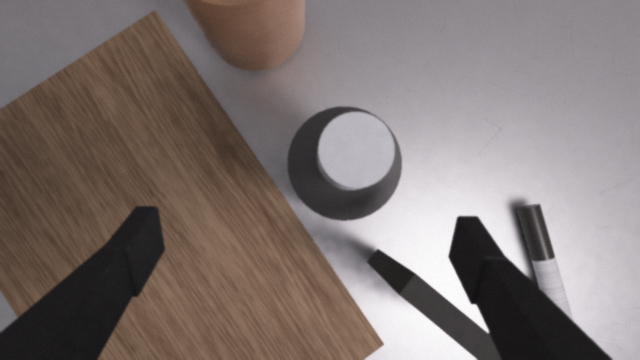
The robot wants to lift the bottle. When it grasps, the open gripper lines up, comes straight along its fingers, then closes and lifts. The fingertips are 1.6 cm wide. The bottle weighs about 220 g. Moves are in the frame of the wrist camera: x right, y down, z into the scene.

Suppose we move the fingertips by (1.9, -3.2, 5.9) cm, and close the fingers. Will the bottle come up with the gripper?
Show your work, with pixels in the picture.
Open fingertips: (247, 150) and (449, 156)
Their height above the table: 10.3 cm
Way in: clear.
The fingers overlap it by 5.3 cm from their tips.
Width at the pads: 5.5 cm
Once gripped, the pads press on it head-on.
Weight: about 220 g
Center of mass: (338, 170)
The pads can hold that.
Answer: Yes
